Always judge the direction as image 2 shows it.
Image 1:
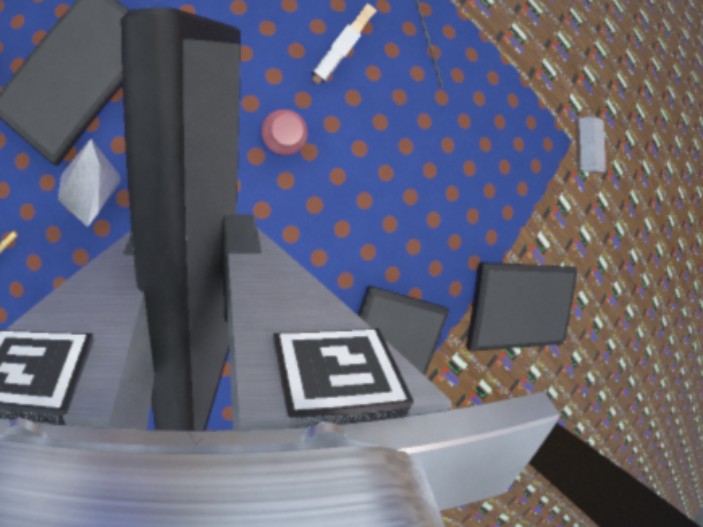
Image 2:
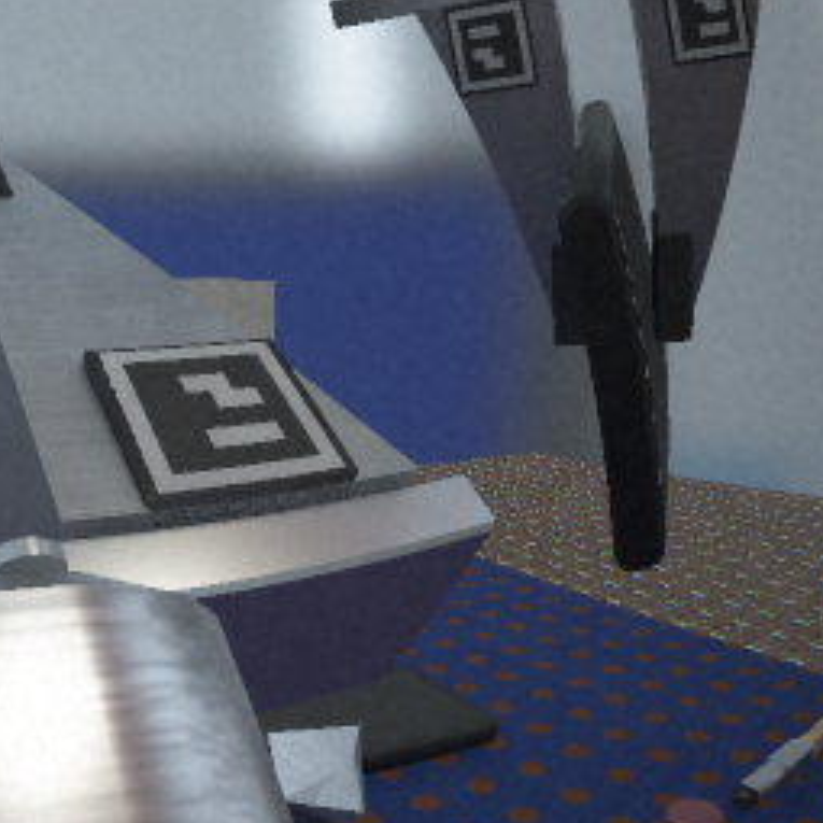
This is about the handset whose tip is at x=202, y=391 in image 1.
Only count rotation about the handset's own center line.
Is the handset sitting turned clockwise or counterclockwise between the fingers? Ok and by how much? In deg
Counterclockwise, 12°
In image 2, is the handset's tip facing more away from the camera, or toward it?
Toward
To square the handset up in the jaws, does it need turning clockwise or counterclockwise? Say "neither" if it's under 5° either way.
Clockwise
